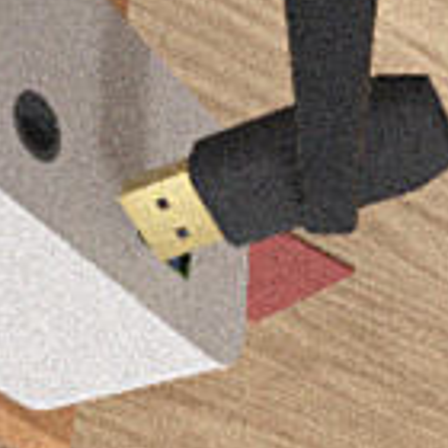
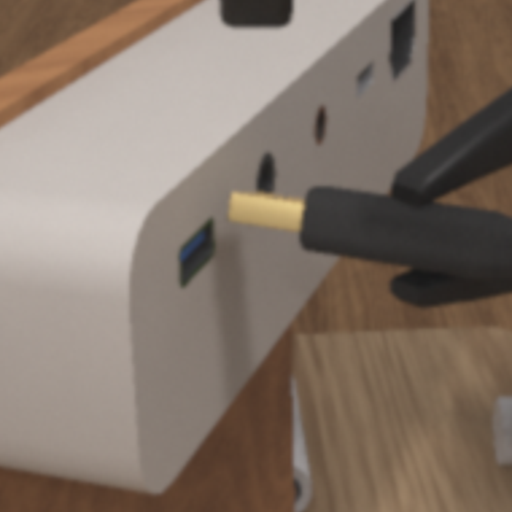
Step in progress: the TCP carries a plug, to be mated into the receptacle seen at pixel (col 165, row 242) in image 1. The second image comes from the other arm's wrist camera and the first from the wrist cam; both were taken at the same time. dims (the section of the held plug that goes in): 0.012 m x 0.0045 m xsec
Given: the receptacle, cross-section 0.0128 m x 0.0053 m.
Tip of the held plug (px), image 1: x=142, y=221
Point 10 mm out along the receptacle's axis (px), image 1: x=222, y=224
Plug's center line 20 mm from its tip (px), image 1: x=267, y=176
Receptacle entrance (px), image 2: x=197, y=252
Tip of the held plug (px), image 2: x=241, y=206
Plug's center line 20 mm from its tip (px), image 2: x=364, y=225
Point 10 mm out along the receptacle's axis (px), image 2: x=259, y=259
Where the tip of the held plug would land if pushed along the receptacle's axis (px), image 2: x=221, y=203
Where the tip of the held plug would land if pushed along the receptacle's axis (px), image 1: x=123, y=227

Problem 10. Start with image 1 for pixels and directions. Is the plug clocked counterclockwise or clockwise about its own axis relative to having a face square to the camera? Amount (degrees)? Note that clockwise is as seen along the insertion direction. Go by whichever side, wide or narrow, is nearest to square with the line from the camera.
27° counterclockwise

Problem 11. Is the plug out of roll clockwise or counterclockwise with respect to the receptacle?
Clockwise

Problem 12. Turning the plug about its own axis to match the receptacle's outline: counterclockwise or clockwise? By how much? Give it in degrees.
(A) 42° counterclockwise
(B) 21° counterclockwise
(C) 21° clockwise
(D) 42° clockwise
B

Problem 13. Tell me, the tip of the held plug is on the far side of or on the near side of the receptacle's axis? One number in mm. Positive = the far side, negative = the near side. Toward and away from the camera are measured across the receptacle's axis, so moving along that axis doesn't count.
-10.6

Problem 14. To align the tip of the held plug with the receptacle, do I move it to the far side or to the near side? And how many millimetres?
10.6 mm to the far side

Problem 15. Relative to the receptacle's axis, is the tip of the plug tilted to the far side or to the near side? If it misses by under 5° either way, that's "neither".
neither

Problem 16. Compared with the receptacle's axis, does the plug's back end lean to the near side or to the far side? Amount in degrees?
2° to the far side

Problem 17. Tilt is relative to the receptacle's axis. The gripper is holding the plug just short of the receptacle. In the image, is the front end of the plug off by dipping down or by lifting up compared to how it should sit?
down

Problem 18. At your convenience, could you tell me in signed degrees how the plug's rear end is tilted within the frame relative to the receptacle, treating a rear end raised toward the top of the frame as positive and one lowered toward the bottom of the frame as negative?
+2°

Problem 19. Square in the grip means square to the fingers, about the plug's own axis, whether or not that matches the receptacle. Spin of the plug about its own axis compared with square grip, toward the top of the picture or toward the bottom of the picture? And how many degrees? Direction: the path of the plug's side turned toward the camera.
21° up

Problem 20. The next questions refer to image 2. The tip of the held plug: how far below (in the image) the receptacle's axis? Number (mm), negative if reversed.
-7.8

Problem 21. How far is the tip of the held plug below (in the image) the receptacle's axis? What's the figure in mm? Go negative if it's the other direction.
-7.8
